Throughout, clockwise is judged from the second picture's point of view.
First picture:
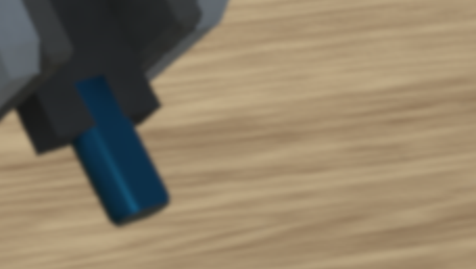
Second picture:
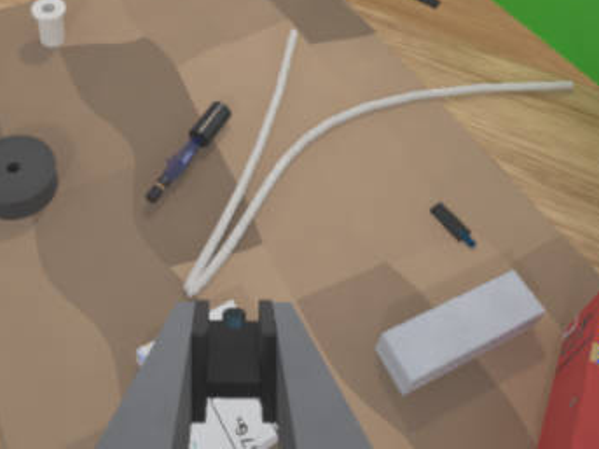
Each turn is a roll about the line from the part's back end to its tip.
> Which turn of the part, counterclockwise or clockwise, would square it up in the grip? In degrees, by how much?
Counterclockwise, 0.9 degrees
